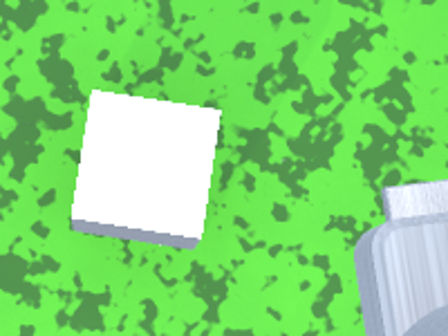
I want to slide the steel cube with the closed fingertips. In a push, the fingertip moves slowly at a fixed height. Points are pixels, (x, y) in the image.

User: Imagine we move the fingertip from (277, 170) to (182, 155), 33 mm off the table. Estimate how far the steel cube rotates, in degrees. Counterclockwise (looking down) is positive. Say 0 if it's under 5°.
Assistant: 17
